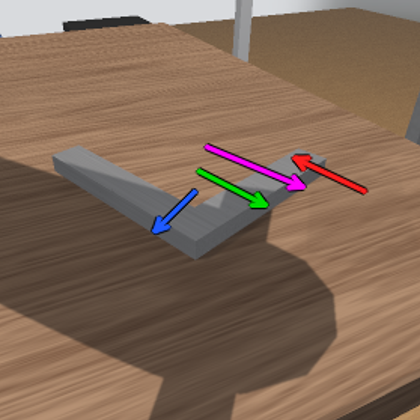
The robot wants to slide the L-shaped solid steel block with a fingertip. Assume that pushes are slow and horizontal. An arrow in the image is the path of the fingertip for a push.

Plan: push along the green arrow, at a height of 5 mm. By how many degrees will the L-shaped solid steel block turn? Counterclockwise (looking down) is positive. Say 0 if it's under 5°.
-11

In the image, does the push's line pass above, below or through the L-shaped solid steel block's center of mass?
Above it

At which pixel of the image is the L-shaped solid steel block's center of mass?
[188, 191]

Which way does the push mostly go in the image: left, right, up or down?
right
